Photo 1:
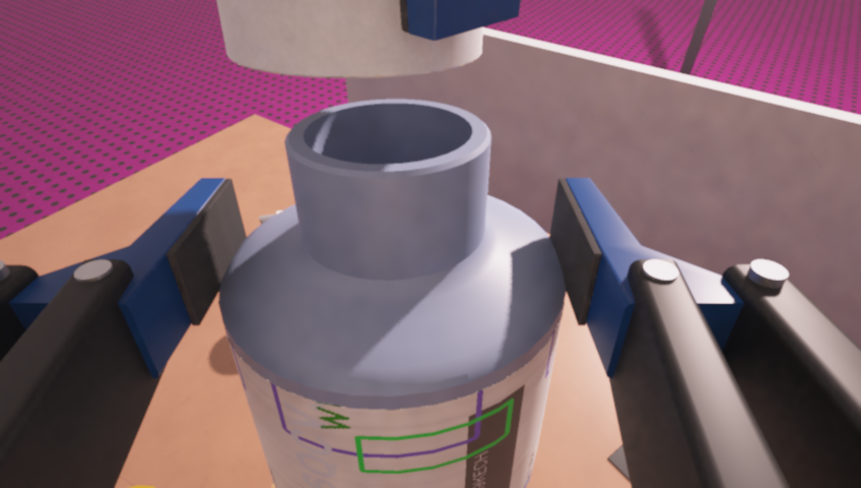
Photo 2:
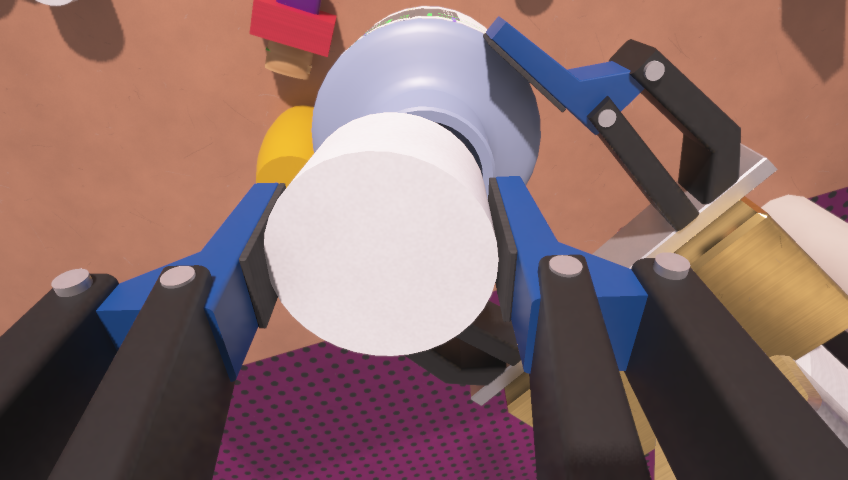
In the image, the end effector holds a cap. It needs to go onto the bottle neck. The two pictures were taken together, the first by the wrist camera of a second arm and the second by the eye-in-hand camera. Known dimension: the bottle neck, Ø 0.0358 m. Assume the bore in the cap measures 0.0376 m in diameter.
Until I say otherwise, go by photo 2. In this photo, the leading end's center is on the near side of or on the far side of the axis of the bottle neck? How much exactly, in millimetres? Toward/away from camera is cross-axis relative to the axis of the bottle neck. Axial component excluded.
2 mm to the far side
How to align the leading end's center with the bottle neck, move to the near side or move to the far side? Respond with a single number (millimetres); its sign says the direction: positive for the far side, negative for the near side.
-2
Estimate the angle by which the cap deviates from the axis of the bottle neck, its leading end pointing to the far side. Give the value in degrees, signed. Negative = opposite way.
+2
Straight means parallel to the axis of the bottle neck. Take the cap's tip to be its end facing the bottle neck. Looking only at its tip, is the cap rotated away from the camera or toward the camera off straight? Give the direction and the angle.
Away from the camera, 2°
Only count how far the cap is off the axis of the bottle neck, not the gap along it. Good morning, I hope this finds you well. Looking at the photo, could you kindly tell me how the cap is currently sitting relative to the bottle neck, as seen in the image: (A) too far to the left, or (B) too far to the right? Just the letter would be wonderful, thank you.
A
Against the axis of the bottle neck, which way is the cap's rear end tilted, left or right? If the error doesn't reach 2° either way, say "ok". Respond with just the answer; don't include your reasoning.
ok
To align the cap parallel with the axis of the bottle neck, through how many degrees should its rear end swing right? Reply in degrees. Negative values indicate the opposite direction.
+1
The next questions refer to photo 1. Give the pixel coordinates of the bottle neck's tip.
(388, 129)
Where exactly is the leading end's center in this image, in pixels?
(358, 50)
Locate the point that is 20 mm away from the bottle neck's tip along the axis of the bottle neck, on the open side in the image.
(382, 3)
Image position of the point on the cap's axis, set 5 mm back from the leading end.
(356, 17)
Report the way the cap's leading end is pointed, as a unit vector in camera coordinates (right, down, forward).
[-0.02, 0.86, 0.51]
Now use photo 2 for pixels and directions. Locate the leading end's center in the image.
(395, 203)
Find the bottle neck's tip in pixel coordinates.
(424, 178)
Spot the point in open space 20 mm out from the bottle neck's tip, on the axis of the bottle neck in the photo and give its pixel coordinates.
(422, 214)
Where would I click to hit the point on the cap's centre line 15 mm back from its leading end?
(388, 232)
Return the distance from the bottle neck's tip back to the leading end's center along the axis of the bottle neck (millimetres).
12
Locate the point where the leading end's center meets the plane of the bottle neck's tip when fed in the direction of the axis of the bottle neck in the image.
(398, 182)
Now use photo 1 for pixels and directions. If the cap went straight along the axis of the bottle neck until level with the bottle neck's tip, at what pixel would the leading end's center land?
(364, 120)
